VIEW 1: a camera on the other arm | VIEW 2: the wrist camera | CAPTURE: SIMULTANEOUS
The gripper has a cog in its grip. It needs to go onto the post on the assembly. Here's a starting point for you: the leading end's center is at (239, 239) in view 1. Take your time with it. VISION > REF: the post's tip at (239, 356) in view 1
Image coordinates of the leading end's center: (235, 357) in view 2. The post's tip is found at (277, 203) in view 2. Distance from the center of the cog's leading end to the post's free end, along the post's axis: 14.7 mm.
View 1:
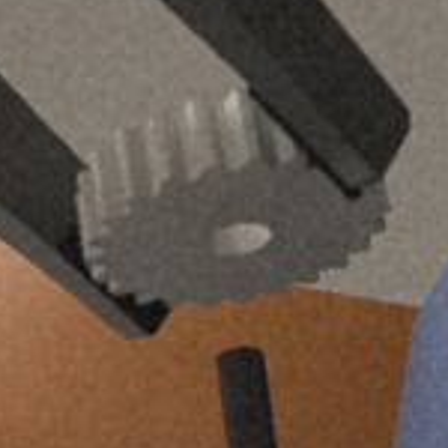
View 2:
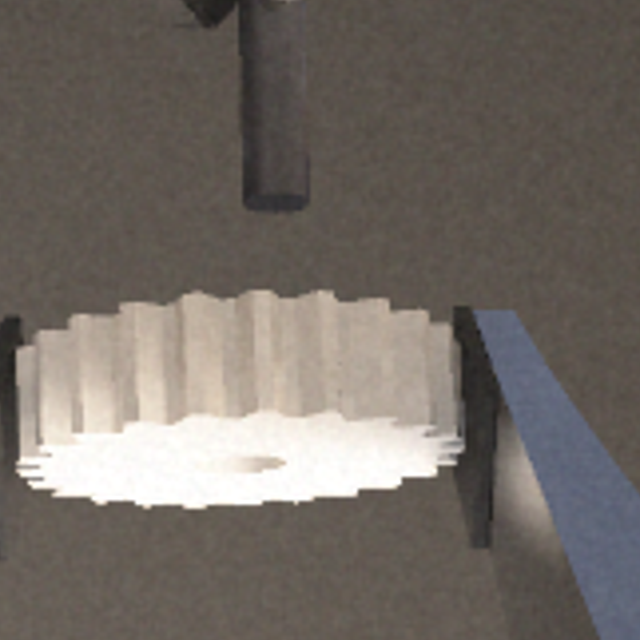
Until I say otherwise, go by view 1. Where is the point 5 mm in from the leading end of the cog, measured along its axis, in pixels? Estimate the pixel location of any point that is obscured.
(232, 206)
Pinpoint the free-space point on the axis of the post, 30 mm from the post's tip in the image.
(212, 157)
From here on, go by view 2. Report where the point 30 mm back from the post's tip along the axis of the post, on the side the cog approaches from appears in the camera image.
(286, 526)
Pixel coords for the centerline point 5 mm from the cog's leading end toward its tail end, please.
(238, 411)
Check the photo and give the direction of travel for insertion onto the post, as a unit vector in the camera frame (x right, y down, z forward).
[-0.02, -0.99, 0.16]
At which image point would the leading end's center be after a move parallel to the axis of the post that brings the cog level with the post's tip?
(232, 200)
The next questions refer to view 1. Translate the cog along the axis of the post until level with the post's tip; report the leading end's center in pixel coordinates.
(253, 342)
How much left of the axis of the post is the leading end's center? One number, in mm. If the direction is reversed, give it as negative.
-2.0
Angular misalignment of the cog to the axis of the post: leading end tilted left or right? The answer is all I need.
right
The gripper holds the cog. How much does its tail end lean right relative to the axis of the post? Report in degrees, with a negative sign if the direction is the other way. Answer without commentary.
-3
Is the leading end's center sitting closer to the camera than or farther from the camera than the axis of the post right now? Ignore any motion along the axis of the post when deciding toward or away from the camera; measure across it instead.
closer
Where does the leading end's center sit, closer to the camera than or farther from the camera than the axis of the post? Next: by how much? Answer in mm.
closer, 3.8 mm
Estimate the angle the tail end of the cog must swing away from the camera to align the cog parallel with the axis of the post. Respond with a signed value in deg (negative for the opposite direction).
1
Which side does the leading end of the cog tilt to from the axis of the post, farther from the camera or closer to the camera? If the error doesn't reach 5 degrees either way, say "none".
none
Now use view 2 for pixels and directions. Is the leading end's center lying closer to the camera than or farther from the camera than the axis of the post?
closer
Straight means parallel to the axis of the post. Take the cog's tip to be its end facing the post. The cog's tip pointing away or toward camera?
away
